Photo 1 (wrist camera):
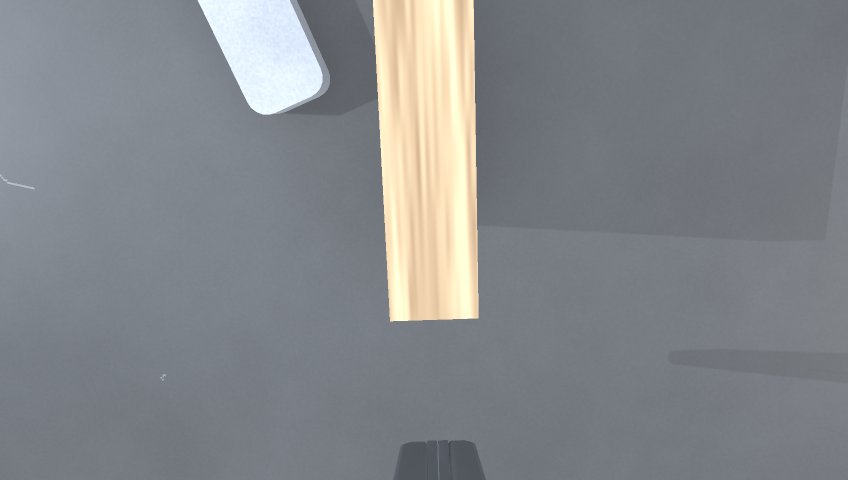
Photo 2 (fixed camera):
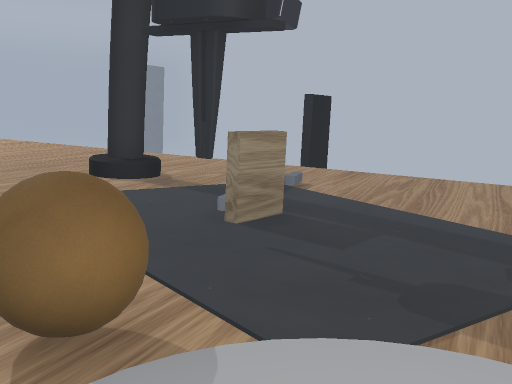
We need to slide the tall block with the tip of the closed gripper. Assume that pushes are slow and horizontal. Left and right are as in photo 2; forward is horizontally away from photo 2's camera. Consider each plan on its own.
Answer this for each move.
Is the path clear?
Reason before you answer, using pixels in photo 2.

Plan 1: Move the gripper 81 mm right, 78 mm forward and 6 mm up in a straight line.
Path of the gripper's tip: (204, 158) to (304, 147)
Height above the table: 54 mm to 60 mm
After 33 mm, a finger hits the tall block at (237, 132).
Answer: No

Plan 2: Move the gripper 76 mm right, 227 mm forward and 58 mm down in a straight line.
Path of the gripper's tip: (204, 158) to (285, 191)
Height above the table: 54 mm to -4 mm
After 34 mm, a finger hits the tall block at (228, 131).
Answer: No

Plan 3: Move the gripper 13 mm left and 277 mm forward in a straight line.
Path of the gripper's tip: (204, 158) to (214, 135)
Height above the table: 54 mm to 54 mm
Nothing is in the way.
Answer: Yes

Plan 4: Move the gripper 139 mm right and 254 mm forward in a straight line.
Path of the gripper's tip: (204, 158) to (339, 142)
Height above the table: 54 mm to 54 mm
After 33 mm, a finger hits the tall block at (232, 131).
Answer: No
